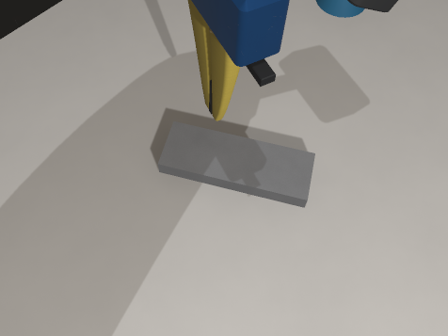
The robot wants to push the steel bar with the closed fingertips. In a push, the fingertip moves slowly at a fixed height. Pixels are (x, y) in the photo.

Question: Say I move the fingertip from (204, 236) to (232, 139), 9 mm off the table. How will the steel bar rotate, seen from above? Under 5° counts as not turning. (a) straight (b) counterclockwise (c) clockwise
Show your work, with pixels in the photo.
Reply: In the photo, it goes mostly up.
The center of mass is at (236, 162).
The push's line passes left of the center of mass.
Pushing up, left of the center of mass, turns it clockwise.
Answer: c
